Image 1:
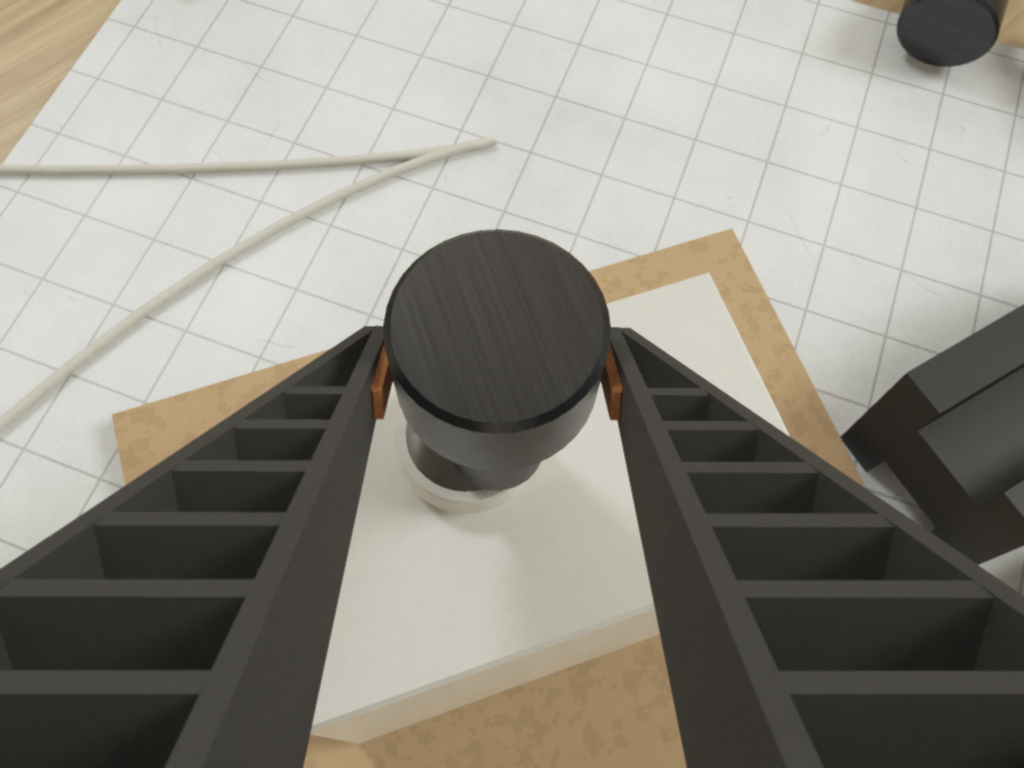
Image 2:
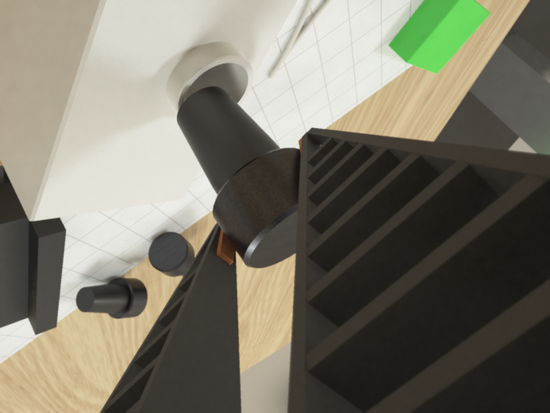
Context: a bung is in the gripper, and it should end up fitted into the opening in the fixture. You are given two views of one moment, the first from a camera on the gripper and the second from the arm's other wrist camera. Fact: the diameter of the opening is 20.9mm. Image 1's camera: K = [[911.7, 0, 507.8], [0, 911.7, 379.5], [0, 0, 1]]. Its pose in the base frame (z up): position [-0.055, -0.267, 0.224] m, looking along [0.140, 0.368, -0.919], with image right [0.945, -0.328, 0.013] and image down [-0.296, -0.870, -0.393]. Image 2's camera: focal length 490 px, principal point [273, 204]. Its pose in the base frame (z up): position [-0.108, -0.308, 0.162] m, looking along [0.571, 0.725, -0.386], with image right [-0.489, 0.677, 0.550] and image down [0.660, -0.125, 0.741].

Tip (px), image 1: [496, 444]
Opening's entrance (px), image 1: [466, 432]
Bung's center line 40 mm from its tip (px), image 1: [497, 341]
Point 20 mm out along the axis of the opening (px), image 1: [462, 387]
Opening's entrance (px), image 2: [216, 93]
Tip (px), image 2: [202, 109]
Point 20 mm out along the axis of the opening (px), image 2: [254, 143]
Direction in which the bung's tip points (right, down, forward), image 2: [-0.55, -0.74, 0.39]
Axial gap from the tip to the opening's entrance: 2 mm
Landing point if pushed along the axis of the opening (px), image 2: [198, 104]
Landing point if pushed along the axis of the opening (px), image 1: [496, 448]

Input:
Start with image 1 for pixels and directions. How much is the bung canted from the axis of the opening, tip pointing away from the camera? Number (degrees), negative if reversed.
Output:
0

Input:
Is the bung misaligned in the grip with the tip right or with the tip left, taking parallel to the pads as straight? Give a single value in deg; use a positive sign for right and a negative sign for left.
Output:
0

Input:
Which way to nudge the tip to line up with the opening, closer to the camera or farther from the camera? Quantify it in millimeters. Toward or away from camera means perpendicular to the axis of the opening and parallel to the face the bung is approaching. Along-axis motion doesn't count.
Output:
Farther, 3 mm

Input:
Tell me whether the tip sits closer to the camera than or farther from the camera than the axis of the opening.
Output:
Closer
